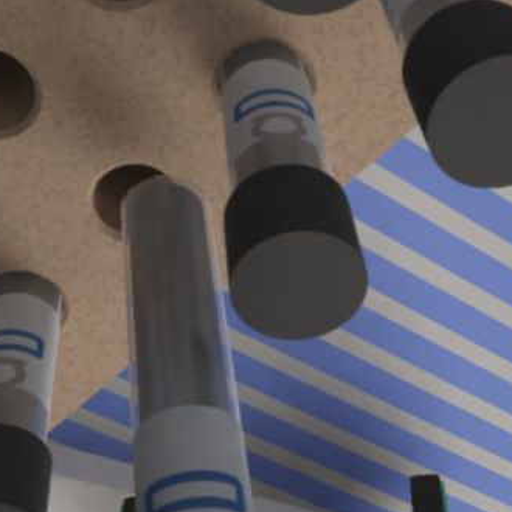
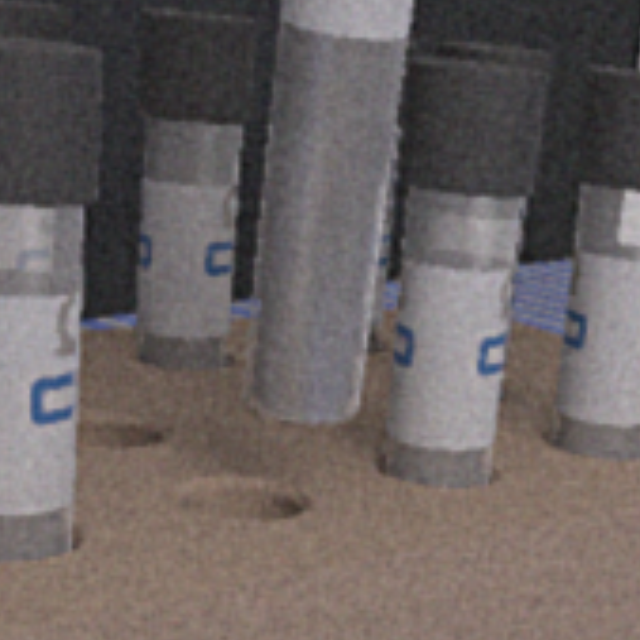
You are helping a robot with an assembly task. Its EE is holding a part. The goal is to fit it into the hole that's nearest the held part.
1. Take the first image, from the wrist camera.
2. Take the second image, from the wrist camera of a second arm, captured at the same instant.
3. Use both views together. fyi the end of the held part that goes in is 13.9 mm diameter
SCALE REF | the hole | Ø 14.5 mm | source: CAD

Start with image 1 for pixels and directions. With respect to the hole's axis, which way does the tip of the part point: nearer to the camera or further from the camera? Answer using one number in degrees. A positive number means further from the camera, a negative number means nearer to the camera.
-7

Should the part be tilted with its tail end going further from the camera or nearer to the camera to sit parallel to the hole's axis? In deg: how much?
Nearer, 7°

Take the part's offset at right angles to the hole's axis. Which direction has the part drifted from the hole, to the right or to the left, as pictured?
It has drifted to the right.

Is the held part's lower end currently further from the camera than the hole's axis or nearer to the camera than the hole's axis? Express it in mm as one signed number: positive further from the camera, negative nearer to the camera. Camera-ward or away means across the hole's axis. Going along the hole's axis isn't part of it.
-6.6
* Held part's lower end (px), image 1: (165, 205)
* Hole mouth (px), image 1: (135, 203)
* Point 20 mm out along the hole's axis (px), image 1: (133, 276)
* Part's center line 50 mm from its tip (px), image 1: (190, 471)
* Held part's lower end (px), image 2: (299, 407)
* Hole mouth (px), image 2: (242, 497)
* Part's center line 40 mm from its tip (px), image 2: (338, 73)
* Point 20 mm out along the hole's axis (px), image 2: (253, 332)
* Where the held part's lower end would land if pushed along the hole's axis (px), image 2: (293, 487)
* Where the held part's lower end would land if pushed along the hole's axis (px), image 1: (164, 171)

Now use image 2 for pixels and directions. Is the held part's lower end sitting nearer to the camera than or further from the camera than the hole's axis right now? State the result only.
Further

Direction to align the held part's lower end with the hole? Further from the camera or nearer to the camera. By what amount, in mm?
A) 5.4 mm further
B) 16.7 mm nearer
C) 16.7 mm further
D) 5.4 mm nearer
D
